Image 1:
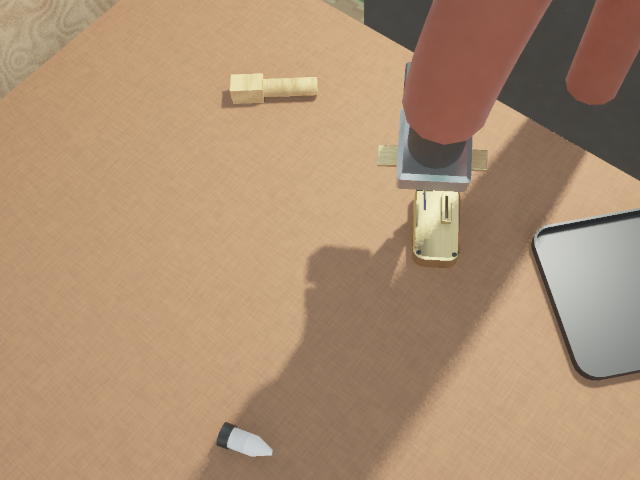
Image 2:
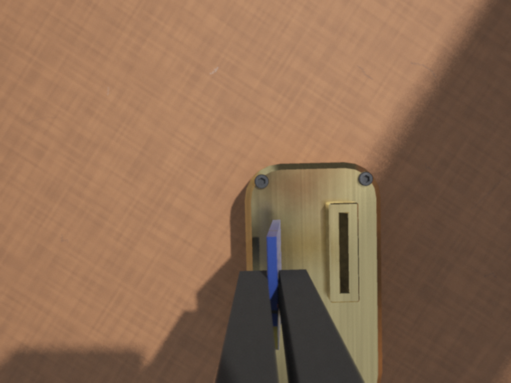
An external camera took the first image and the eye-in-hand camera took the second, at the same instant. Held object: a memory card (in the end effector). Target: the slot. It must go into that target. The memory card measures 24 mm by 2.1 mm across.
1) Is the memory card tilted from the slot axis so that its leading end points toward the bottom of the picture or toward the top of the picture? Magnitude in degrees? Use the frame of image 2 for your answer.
0°

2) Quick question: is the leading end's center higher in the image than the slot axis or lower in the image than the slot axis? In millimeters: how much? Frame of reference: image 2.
Lower, 0.4 mm

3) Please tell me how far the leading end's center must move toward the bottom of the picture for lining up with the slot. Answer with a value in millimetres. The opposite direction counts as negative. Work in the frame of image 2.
-0.4

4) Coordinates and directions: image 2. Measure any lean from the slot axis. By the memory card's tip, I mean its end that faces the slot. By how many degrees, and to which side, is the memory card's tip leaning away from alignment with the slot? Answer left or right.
6 degrees, right

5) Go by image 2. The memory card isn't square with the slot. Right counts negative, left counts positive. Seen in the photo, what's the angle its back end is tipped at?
6°

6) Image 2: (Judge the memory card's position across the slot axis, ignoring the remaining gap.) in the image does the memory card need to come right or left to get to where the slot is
right

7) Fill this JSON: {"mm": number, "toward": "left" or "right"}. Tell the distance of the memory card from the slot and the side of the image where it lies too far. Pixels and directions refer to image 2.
{"mm": 21.3, "toward": "left"}
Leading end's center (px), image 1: [425, 199]
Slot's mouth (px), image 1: [446, 206]
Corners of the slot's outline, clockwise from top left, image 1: [445, 195], [448, 195], [448, 218], [445, 218]
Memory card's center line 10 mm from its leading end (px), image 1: [425, 194]
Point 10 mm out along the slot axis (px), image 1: [447, 201]
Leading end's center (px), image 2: [277, 262]
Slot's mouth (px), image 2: [344, 253]
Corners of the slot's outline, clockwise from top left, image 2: [339, 213], [348, 213], [349, 292], [340, 292]
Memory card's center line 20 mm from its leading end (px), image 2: [274, 279]
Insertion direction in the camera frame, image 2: [-0.01, -0.05, 1.00]
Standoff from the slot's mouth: 11.0 mm
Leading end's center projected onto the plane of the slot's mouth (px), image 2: [275, 254]
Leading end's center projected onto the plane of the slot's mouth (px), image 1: [424, 205]
